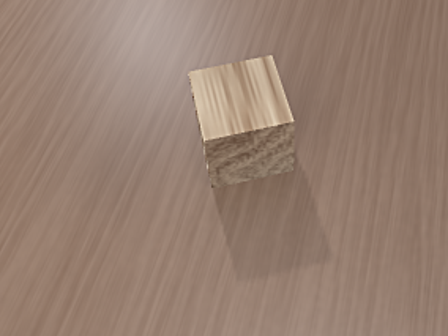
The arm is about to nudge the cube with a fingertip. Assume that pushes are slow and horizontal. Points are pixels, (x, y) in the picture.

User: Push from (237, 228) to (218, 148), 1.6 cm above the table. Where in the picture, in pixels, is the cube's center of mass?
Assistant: (241, 122)

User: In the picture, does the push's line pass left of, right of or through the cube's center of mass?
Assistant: Left of it

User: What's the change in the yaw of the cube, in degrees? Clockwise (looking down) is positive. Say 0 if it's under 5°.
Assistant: 25
